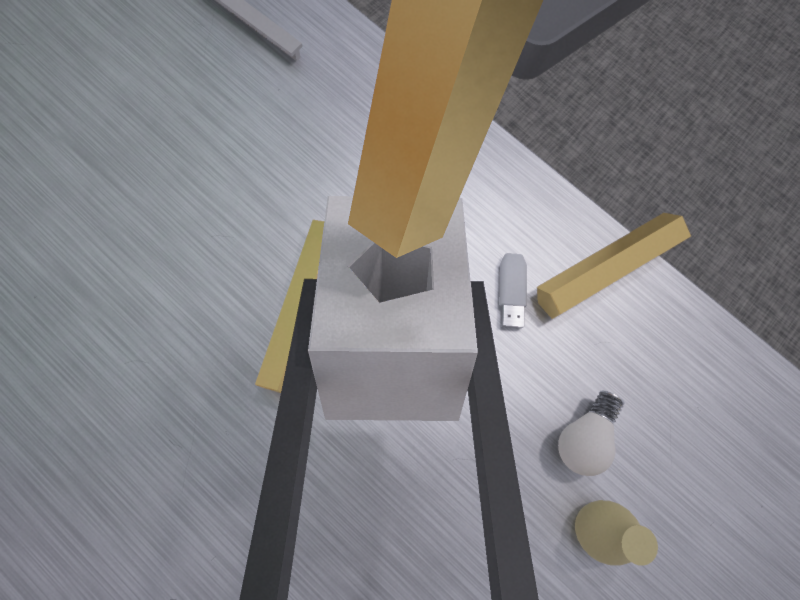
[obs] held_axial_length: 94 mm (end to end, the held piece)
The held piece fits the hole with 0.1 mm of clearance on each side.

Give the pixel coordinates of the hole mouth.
(394, 266)

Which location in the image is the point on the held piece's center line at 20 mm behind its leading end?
(417, 147)

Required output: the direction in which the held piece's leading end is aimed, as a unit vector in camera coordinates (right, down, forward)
[-0.22, 0.57, 0.79]

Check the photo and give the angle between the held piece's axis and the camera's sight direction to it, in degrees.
45.7

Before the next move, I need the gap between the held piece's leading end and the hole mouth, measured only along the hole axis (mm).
15.8

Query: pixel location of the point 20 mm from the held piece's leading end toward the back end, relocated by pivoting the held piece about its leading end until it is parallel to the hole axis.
(396, 145)

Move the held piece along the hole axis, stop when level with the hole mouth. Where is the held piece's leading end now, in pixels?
(394, 266)

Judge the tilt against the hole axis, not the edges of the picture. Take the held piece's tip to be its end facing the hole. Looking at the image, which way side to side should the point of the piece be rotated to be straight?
Right

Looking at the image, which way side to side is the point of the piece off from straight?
Left

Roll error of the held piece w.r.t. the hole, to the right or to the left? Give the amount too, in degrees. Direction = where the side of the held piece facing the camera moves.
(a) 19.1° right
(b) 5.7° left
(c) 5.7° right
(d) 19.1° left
a
